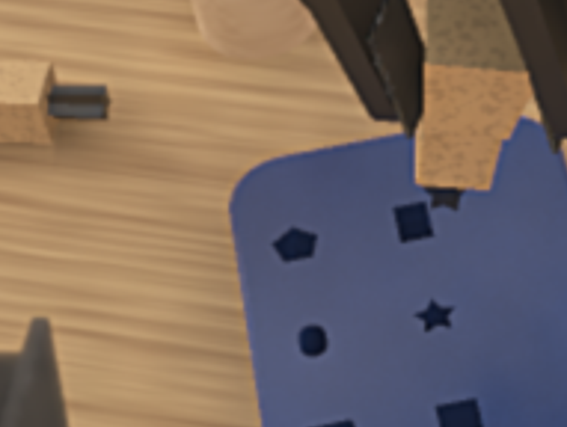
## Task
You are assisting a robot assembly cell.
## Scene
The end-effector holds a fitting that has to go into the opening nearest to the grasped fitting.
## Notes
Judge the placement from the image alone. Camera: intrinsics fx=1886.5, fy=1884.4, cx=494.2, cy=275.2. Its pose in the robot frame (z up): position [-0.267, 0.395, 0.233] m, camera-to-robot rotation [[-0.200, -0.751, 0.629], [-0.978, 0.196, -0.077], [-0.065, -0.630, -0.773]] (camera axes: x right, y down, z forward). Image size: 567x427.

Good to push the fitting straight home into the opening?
No. Swing the fitting's top 10.8 degrees left and 9.9 degrees farther from the camera, pivoting on its tip. Turn it 11.2 degrees counterclockwise, as seen from its top. Move the fitting 3.7 mm left and 3.3 mm closer to the camera. Then guide it straight in.
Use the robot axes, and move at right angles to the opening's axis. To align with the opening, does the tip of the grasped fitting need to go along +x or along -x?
-x
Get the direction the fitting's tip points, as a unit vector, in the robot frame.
[0.18, 0.17, -0.97]
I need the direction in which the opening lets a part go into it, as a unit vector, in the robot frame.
[0.00, 0.00, -1.00]
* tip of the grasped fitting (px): (443, 195)
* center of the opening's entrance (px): (435, 316)
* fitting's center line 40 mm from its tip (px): (481, 28)
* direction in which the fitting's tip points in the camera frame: [-0.14, 0.51, 0.85]
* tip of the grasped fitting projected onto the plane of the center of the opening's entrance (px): (456, 296)
